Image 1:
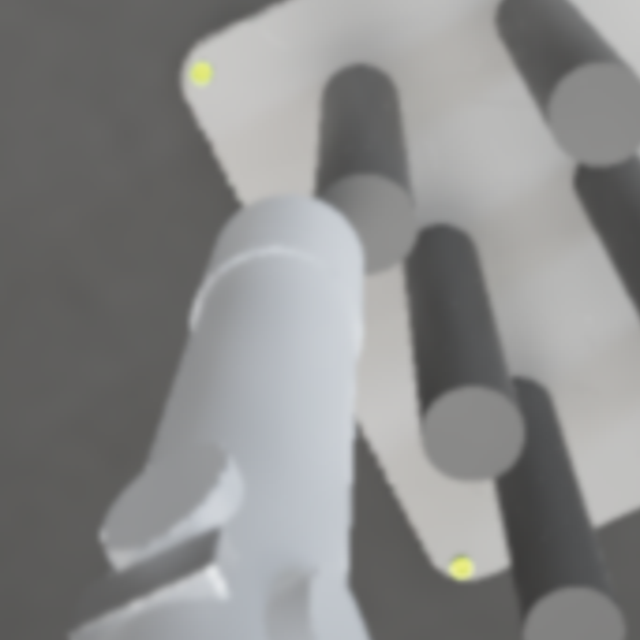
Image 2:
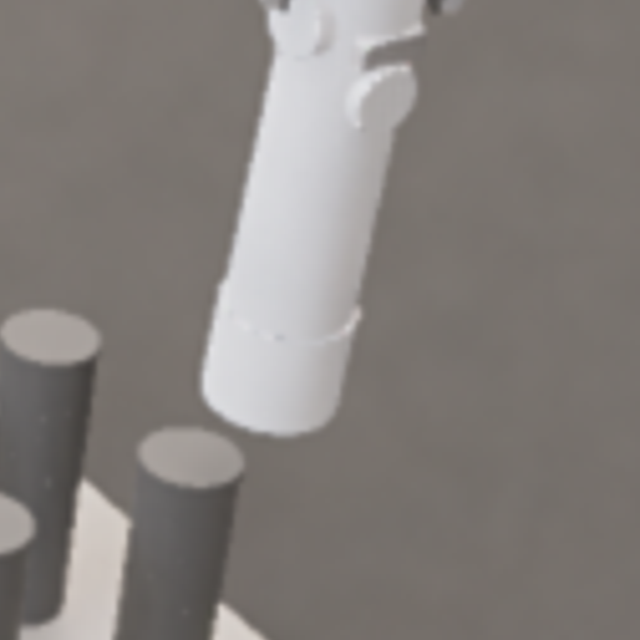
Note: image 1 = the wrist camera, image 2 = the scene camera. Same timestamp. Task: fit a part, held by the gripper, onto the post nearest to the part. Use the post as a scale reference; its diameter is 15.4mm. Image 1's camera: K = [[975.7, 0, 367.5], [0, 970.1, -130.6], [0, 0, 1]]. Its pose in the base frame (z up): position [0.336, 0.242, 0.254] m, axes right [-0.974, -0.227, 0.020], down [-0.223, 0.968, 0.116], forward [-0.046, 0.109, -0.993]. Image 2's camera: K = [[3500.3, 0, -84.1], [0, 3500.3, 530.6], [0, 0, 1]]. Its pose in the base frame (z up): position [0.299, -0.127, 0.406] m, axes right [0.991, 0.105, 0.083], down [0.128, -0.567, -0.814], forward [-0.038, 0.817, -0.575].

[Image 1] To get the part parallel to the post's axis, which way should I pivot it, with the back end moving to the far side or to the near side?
far side

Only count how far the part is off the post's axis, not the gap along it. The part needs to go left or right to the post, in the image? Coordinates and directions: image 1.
Right

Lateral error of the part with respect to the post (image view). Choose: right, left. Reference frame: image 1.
Left

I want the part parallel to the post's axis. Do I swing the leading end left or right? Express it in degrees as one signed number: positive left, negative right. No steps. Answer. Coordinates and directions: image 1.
1

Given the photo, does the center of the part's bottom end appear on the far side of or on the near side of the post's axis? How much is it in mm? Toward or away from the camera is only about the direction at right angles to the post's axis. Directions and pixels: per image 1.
far side, 0.5 mm

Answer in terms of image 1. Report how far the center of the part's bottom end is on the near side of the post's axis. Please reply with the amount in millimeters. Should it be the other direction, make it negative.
-0.5

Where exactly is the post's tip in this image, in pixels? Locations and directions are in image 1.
(364, 225)

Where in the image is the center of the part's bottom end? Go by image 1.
(288, 266)

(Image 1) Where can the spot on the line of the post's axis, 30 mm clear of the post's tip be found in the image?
(368, 351)

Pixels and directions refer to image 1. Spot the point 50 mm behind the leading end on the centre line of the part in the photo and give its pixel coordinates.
(236, 548)

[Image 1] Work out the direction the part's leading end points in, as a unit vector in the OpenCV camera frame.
[0.00, -0.05, 1.00]

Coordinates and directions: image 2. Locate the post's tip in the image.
(191, 457)

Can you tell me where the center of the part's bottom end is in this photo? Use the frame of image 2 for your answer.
(269, 394)

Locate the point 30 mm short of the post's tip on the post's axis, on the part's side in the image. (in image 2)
(218, 283)

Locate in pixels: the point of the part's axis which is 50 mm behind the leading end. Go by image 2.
(333, 103)

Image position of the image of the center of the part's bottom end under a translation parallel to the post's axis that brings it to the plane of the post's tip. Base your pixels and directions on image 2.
(258, 456)

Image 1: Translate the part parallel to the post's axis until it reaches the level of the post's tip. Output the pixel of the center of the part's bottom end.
(293, 226)
